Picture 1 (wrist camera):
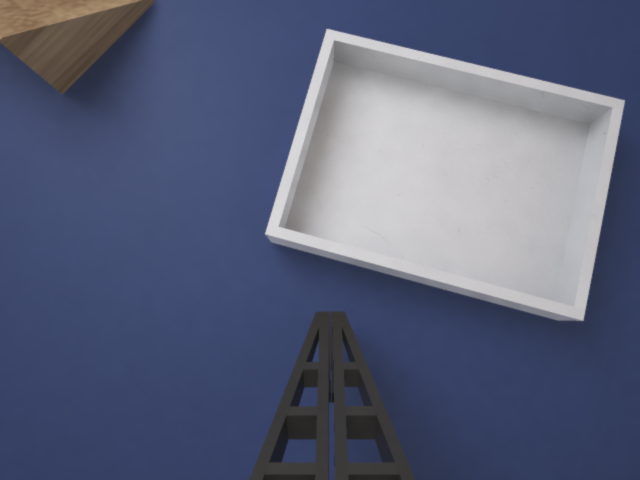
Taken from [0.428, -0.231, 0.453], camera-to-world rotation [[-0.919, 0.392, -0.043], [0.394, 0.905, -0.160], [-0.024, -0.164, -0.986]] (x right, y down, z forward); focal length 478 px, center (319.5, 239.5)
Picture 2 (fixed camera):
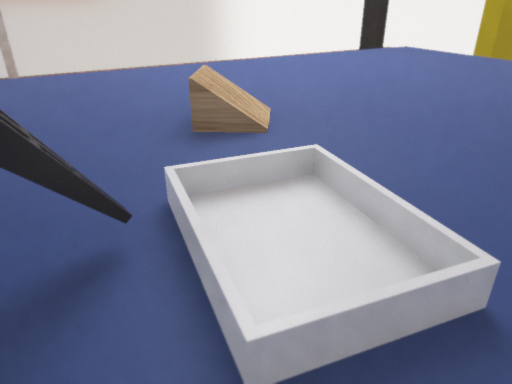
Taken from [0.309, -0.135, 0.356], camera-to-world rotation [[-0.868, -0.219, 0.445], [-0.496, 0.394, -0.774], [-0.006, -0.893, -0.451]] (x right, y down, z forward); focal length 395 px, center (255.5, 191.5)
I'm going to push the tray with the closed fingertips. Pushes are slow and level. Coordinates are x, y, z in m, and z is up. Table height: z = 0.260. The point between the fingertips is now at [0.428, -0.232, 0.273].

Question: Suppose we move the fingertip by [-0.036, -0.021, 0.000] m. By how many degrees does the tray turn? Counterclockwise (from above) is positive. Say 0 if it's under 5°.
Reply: 0

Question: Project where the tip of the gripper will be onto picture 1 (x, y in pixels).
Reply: [395, 227]

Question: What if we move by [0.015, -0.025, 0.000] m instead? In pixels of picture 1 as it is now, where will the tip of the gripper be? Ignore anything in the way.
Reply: [266, 270]

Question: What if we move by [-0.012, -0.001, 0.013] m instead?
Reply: [360, 300]

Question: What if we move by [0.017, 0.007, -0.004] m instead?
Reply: [297, 350]
